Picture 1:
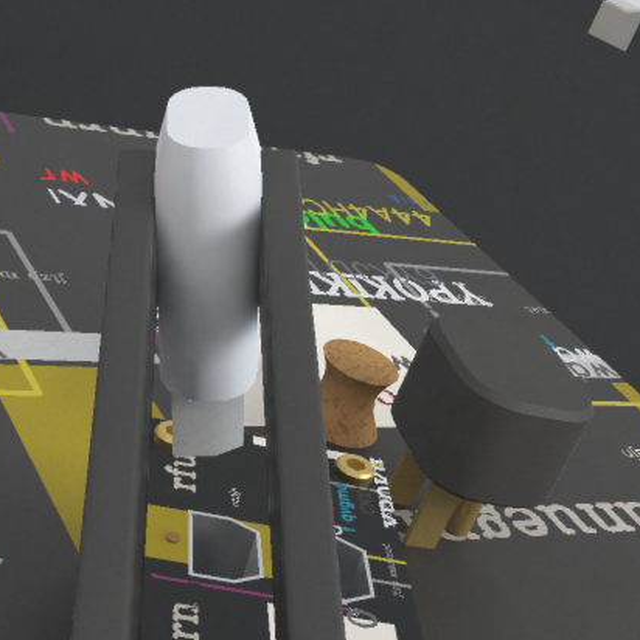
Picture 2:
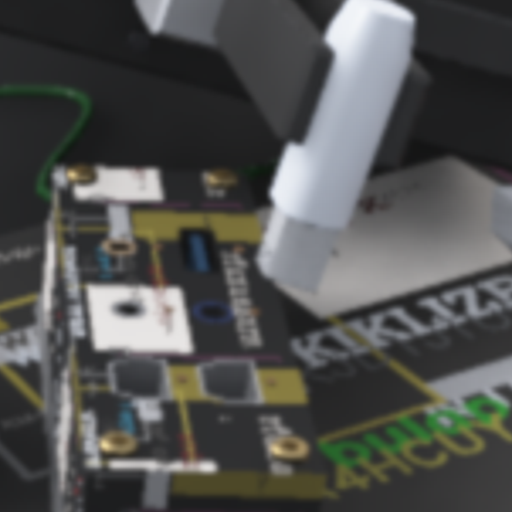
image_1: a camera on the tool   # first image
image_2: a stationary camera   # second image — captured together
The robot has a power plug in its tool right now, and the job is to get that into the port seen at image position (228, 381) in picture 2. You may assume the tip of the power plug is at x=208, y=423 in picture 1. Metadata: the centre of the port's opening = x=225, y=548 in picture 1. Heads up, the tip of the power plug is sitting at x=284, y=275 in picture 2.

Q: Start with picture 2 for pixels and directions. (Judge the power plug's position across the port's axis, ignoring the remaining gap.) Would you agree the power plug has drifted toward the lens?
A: No

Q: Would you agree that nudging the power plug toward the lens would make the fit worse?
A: No

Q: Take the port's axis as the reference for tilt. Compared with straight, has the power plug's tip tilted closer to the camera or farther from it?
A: Closer to the camera.

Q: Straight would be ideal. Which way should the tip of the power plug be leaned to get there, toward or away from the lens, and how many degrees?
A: Away from the lens, 12.0°

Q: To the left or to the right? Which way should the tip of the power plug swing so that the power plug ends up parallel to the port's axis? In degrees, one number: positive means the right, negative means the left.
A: 11.1

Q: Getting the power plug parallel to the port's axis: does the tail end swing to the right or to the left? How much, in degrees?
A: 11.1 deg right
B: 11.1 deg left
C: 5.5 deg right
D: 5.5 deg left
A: B

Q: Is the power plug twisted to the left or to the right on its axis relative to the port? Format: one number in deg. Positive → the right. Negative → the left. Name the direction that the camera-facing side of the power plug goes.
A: 0.0

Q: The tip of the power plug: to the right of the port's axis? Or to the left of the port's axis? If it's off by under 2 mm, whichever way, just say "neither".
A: right

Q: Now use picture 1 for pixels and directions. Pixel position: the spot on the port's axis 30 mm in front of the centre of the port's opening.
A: x=279, y=364

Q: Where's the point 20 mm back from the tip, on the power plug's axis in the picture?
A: x=208, y=301

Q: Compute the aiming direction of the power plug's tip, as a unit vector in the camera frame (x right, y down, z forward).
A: [0.00, 0.82, 0.58]

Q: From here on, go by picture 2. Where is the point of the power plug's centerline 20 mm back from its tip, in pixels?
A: x=326, y=162

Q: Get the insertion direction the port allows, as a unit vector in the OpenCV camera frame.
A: [-0.03, 0.78, 0.62]

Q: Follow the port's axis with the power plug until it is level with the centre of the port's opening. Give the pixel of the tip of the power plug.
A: x=268, y=379

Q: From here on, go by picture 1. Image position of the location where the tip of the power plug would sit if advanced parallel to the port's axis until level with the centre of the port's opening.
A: x=174, y=544
